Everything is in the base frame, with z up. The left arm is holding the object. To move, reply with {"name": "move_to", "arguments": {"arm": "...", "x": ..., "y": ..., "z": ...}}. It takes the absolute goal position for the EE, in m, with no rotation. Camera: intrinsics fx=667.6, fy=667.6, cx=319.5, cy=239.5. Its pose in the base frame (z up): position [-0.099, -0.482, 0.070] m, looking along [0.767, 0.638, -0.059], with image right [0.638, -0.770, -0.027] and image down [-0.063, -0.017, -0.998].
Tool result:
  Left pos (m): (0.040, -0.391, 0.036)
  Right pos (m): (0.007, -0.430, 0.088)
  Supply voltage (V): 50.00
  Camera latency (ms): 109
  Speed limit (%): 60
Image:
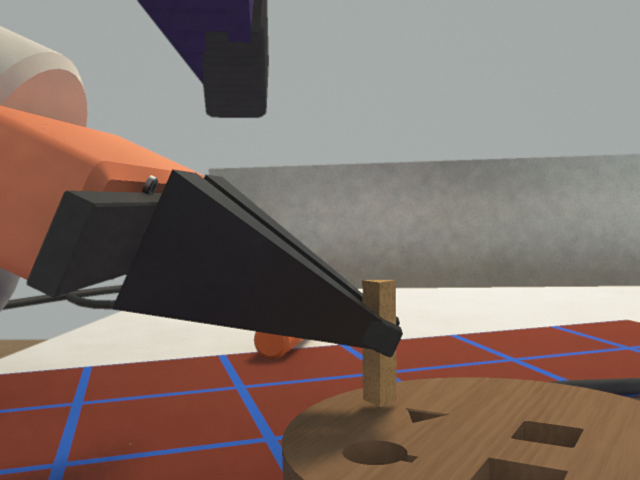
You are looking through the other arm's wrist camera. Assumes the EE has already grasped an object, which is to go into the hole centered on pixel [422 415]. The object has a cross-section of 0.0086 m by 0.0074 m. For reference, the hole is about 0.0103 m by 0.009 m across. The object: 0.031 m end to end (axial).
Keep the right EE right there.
{"name": "move_to", "arguments": {"arm": "right", "x": 0.007, "y": -0.430, "z": 0.088}}
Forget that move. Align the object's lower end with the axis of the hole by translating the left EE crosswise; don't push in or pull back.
{"name": "move_to", "arguments": {"arm": "left", "x": 0.042, "y": -0.402, "z": 0.036}}
